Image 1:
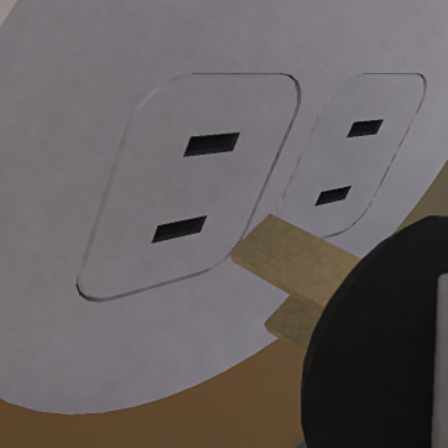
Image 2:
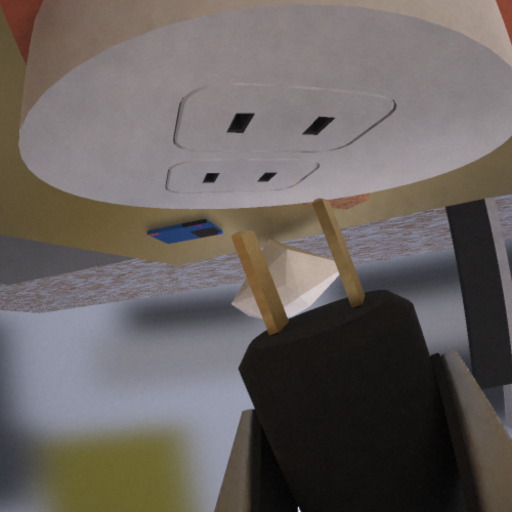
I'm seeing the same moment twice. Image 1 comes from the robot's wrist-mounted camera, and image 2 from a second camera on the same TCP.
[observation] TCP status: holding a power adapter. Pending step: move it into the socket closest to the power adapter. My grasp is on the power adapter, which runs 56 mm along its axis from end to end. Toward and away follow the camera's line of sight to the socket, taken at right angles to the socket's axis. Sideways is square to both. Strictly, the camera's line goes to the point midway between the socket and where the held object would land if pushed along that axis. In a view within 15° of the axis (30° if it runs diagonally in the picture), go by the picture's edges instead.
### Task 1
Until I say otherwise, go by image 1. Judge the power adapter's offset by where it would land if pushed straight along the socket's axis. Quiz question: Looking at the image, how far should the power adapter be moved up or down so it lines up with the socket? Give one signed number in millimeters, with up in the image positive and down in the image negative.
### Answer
+1.2 mm
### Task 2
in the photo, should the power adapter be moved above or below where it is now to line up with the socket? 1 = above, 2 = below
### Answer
1
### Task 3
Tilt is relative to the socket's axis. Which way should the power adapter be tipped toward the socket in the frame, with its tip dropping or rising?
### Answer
rising
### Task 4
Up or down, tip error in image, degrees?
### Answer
Down 12°
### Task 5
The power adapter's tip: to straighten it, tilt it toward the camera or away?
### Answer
Toward, by 11°.
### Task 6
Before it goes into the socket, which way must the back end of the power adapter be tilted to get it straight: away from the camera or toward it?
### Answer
The back end must be tilted 11° away from the camera.
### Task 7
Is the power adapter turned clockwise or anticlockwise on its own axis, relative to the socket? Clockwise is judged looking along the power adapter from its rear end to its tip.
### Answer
Anticlockwise
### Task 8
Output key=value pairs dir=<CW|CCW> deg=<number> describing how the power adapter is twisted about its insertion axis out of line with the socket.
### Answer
dir=CCW deg=35
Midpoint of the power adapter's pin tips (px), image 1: (266, 273)
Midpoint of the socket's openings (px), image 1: (195, 187)
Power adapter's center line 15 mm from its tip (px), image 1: (369, 331)
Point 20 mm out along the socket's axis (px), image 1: (304, 294)
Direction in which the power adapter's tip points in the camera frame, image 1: [-0.78, -0.30, 0.55]
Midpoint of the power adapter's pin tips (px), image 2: (280, 215)
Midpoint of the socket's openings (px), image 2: (280, 124)
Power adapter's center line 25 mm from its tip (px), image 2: (339, 372)
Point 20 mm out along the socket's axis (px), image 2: (292, 252)
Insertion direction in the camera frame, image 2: [-0.09, -1.00, 0.04]
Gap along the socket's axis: 14.5 mm
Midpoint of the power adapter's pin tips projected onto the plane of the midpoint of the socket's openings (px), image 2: (271, 123)
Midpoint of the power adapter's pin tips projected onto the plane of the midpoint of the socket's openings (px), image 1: (191, 197)
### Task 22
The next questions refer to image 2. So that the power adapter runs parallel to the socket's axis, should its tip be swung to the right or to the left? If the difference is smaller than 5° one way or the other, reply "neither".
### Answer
Right
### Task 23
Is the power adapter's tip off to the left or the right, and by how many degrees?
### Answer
The left, 16°
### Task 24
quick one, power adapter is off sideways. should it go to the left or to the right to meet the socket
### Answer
to the right
